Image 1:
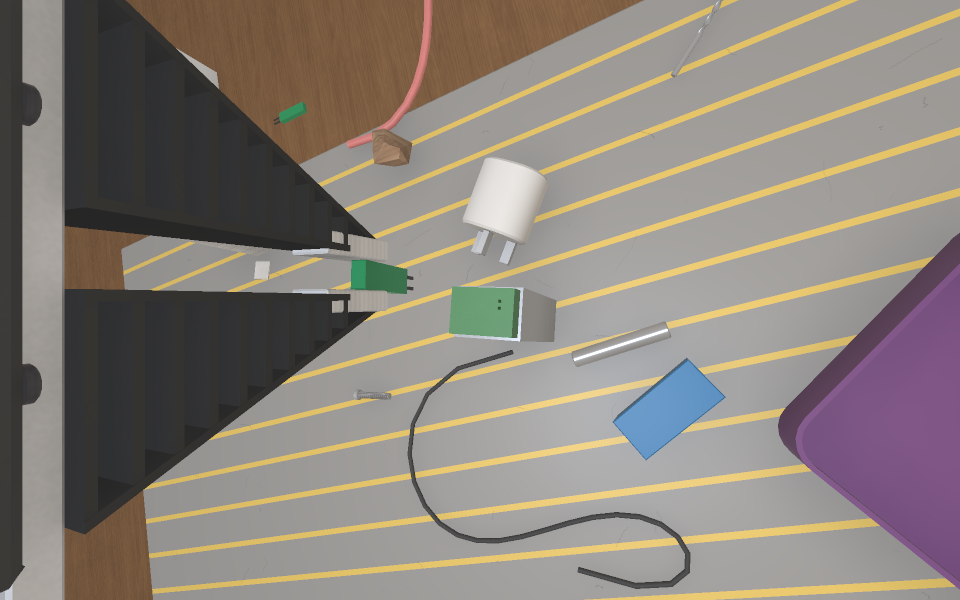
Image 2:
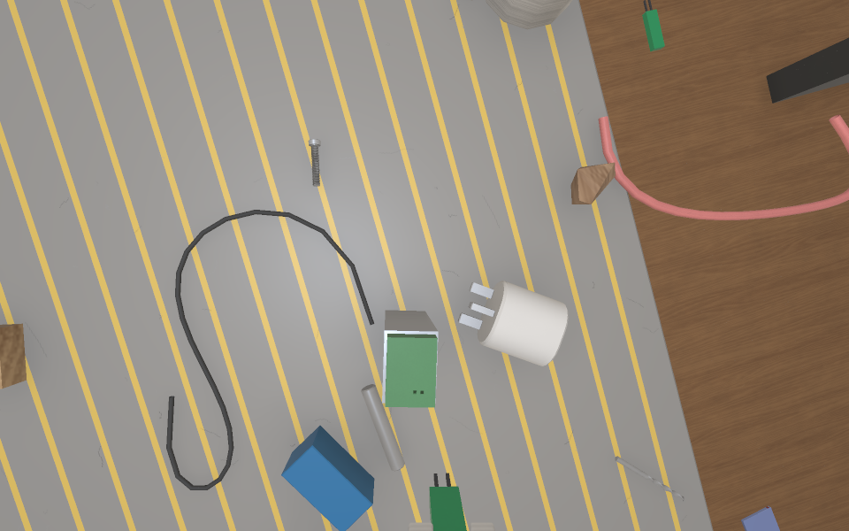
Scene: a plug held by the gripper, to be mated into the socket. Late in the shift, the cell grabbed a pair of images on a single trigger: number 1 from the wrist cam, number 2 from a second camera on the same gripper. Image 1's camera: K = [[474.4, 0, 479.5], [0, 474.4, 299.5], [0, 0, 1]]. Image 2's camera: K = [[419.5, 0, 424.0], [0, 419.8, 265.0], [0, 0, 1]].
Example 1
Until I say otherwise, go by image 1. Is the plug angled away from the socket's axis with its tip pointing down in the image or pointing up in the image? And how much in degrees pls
Up, 2 deg
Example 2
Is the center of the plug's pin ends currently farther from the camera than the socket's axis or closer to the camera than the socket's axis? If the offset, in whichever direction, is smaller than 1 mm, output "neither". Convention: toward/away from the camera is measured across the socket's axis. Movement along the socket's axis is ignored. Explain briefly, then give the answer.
Image 1: tip at (412, 283), socket at (499, 304)
Image 2: tip at (441, 474), socket at (418, 392)
Let g be the gap along the axis, d the offset away from image 1's camera, and s the offset downward in image 1
s ≈ -0.2 mm
In image 1 it looks 30.5 mm out along the axis: 0.34 g + 0.94 d = 30.5
In image 2 it looks 24.1 mm out along the axis: 0.33 g - 0.86 d - 0.39 s = 24.1
Solving: g = 81.0 mm, d = 3.1 mm
So: Farther
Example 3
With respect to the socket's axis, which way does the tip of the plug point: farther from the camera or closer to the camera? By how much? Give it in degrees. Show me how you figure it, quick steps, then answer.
Tip at (412, 283)
30 mm back along its center line: (366, 275)
If it were straight, that would be at (358, 270)
The difference has a component of 8.8 px closer to the camera
At about 2.95 px/mm, that's 8.8 / 2.95 = 3.0 mm
Its rear end leans asin(3.0 / 30) = 6° that way, so its tip points farther from the camera
So: Farther, 6 deg
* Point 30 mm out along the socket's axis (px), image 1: (476, 299)
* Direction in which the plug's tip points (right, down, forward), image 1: [0.29, 0.04, 0.96]
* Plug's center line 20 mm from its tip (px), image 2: (447, 525)
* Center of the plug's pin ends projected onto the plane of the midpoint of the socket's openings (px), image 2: (420, 386)
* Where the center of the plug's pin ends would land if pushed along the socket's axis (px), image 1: (494, 303)
